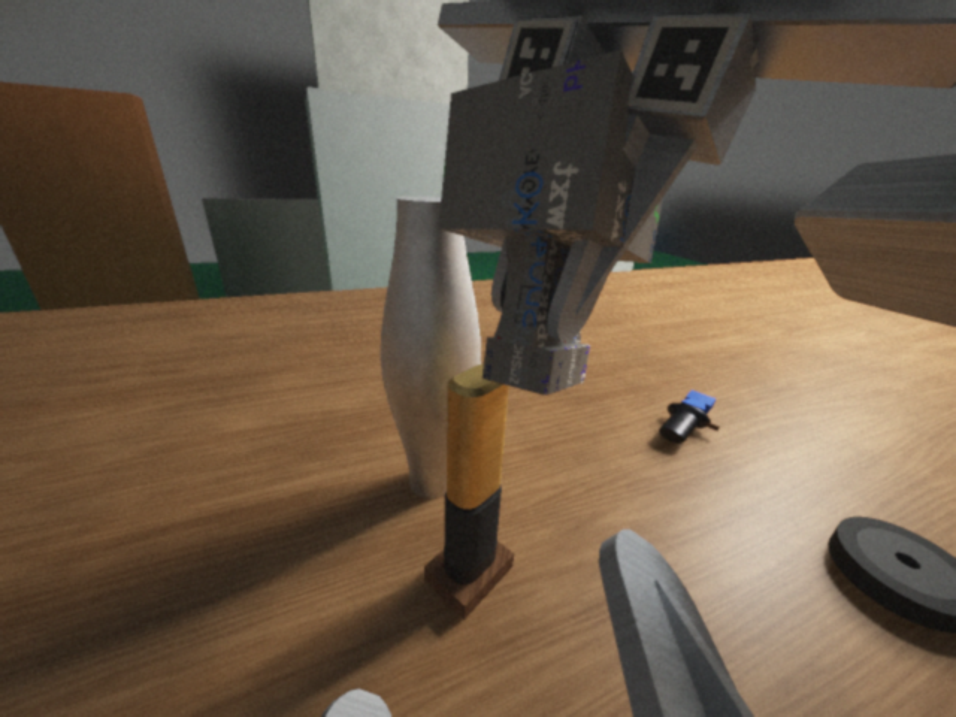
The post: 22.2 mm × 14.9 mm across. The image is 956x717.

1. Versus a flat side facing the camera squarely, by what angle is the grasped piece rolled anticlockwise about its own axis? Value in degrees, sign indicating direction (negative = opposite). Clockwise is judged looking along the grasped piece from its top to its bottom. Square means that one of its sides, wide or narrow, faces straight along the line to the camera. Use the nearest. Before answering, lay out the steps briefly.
Across its bottom, its midline runs from (505, 373) to (567, 388)
Square to the camera, that would run from (500, 375) to (570, 385)
So it's rolled about 26° clockwise
So: -26
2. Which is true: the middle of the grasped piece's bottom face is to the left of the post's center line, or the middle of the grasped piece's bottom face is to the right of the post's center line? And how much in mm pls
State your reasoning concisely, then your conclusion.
Bottom at (535, 380), post at (479, 375)
Gap along the axis ≈ 4.8 mm
Pushed straight on, it lands at (533, 394)
Its miss has a component of 55.3 px to the right
Scale that way ≈ 3.16 px/mm
Offset = 55.3 / 3.16 = 17.5 mm
So: right, 17.5 mm
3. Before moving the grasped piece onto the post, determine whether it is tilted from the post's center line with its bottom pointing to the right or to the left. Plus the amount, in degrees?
left, 2°
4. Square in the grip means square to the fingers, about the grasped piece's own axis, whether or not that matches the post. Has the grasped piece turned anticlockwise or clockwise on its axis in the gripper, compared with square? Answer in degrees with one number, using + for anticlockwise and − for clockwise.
1
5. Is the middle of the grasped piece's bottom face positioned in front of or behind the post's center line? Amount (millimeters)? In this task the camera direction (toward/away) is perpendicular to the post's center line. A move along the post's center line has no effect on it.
in front, 9.0 mm
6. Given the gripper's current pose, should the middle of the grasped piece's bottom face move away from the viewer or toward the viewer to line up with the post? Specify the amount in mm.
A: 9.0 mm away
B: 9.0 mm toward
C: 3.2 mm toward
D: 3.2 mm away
A
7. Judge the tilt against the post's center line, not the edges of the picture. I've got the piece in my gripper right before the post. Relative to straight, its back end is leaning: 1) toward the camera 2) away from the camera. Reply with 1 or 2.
2
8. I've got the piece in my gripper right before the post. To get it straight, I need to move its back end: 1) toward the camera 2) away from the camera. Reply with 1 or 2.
1
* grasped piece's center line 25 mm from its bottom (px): (547, 296)
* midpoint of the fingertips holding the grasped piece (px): (533, 325)
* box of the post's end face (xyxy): [454, 363, 503, 388]
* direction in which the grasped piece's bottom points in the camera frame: [-0.11, 0.98, 0.17]
